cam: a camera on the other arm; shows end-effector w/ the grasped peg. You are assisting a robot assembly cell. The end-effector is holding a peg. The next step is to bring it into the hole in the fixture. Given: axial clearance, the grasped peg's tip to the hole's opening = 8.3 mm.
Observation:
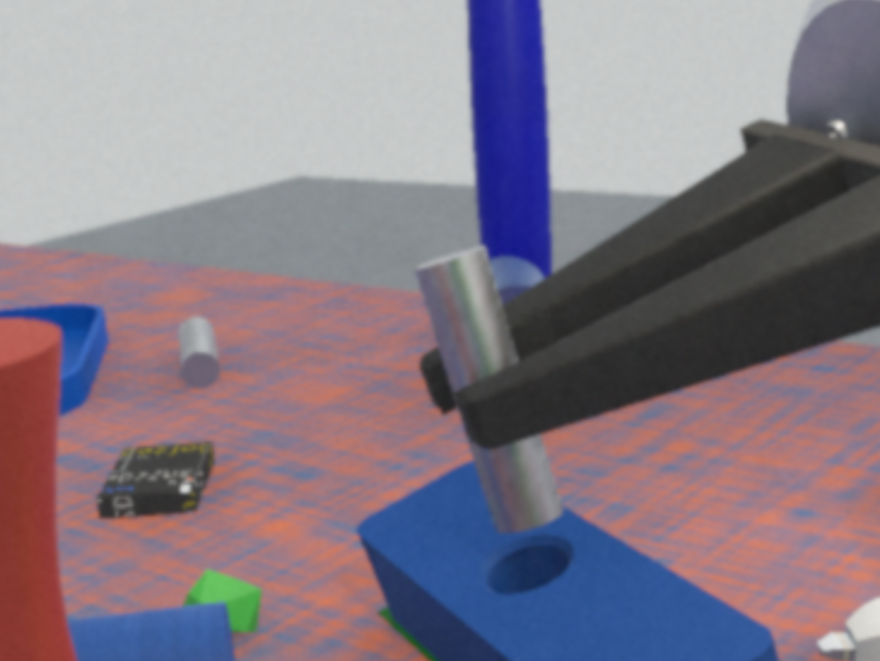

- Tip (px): [529, 519]
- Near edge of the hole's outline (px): [532, 585]
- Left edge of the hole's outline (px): [485, 577]
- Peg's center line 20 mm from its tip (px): [497, 416]
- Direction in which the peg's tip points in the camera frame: [0.30, 0.93, 0.19]
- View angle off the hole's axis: 58 deg
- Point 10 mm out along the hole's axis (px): [509, 519]
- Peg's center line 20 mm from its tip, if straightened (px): [496, 426]
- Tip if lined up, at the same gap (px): [512, 527]
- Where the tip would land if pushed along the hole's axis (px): [541, 556]
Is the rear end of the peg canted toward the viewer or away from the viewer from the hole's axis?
Away
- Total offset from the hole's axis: 3.3 mm
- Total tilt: 15 deg
